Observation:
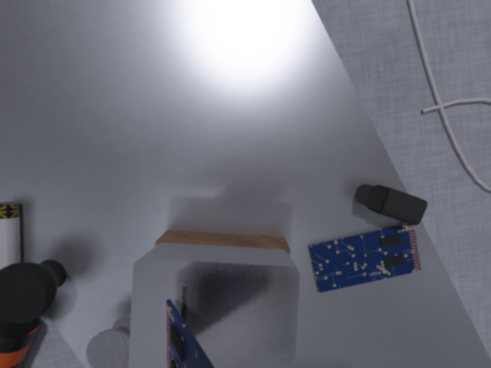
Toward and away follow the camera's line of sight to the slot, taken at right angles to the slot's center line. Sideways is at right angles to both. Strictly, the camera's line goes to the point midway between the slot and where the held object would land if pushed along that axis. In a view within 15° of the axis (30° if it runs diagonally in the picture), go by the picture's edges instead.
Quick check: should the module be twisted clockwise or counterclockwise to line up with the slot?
clockwise
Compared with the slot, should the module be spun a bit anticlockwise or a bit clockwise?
clockwise
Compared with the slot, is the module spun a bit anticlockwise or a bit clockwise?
anticlockwise
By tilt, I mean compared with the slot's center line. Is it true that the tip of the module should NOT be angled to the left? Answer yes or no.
yes
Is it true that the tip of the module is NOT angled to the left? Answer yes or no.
no
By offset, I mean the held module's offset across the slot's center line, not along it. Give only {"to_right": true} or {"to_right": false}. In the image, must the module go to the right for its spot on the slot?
{"to_right": true}
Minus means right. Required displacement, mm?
-3.2 mm
